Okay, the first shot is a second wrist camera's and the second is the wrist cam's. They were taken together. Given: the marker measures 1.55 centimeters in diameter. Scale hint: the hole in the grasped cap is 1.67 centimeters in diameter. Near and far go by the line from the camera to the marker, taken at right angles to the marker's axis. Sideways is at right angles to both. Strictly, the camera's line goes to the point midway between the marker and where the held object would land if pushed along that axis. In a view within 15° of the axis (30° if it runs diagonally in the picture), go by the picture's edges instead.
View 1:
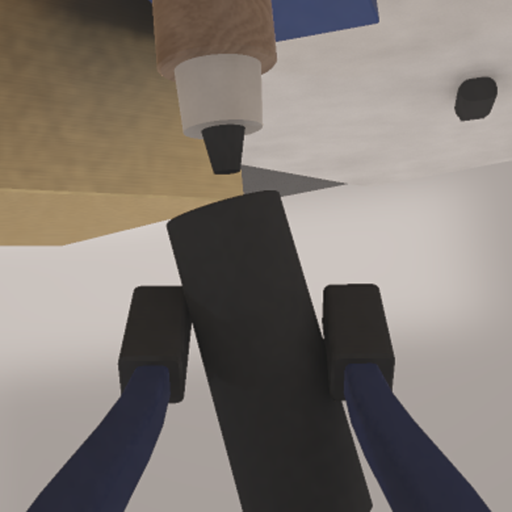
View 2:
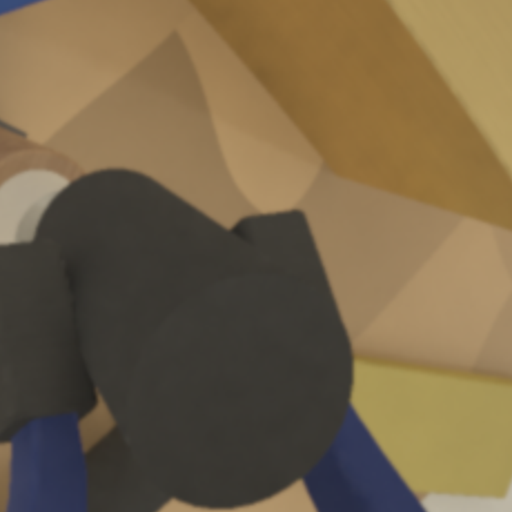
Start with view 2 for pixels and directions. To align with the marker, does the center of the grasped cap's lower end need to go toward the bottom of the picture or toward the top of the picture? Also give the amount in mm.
Down, 2.3 mm
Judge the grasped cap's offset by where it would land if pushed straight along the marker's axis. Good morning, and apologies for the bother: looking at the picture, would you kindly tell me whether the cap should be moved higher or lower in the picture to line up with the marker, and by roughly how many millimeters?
Lower, by 2.3 mm
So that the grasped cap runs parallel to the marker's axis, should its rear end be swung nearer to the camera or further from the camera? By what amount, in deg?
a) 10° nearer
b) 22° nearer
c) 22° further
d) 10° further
d
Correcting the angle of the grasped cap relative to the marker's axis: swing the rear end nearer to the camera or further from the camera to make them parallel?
Further
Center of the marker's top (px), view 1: (227, 172)
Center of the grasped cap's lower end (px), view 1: (222, 207)
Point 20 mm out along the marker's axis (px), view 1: (237, 289)
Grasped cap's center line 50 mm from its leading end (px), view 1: (307, 505)
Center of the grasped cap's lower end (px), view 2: (109, 249)
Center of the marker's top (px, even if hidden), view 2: (82, 253)
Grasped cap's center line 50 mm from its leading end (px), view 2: (234, 384)
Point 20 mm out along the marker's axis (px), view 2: (146, 295)
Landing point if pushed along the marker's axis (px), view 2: (92, 238)
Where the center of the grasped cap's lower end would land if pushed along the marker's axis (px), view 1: (219, 174)
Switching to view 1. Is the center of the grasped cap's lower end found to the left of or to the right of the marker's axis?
Left
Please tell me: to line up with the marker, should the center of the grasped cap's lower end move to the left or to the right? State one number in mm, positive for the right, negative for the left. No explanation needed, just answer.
1.3
